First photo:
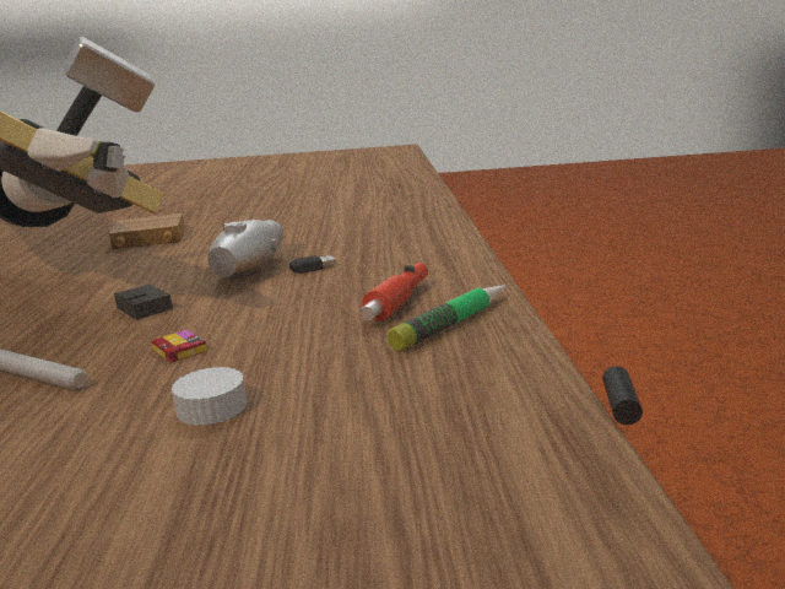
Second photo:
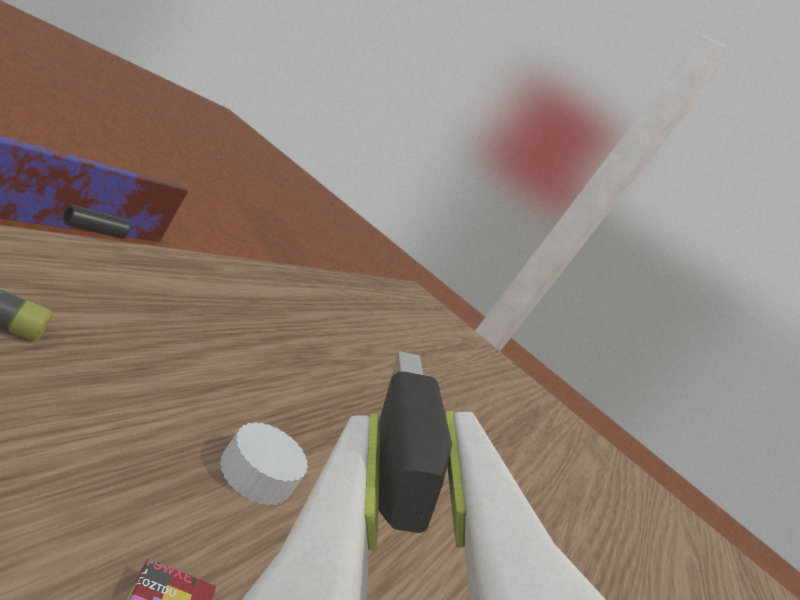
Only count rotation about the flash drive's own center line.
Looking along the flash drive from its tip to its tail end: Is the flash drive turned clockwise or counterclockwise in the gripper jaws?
counterclockwise
